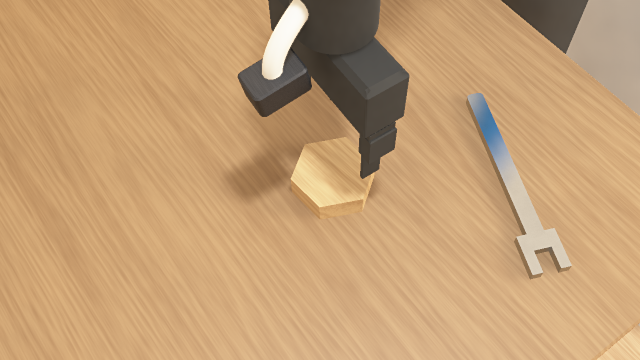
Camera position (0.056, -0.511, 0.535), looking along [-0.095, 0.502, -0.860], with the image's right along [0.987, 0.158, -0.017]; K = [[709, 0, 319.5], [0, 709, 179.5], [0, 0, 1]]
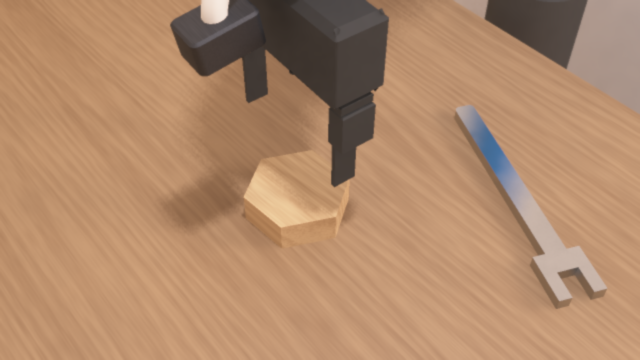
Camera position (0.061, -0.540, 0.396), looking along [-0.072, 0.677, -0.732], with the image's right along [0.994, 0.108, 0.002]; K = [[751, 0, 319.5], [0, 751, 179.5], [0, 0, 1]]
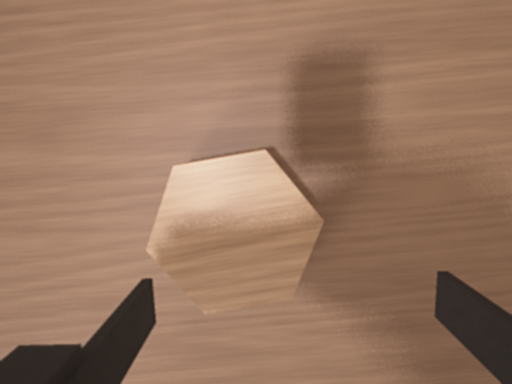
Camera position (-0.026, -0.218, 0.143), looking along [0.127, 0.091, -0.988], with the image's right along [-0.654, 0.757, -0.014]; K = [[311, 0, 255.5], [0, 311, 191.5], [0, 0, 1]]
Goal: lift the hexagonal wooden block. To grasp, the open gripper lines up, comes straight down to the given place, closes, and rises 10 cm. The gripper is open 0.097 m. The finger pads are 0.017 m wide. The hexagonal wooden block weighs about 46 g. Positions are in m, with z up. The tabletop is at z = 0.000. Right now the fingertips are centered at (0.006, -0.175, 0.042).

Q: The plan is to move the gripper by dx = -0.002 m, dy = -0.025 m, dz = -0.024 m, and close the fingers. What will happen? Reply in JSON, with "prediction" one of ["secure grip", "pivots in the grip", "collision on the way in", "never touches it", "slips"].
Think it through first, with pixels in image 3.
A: Open fingertips: (129, 231) and (362, 225)
Their height above the table: 0.018 m
Way in: clear.
The fingers overlap it by 0.004 m from their tips.
Width at the pads: 0.071 m
Once gripped, the pads press on it head-on.
Weight: about 46 g
Center of mass: (236, 228), 0.002 m horizontally from the middle of where it's gripped
The pads can hold that.
Answer: {"prediction": "secure grip"}
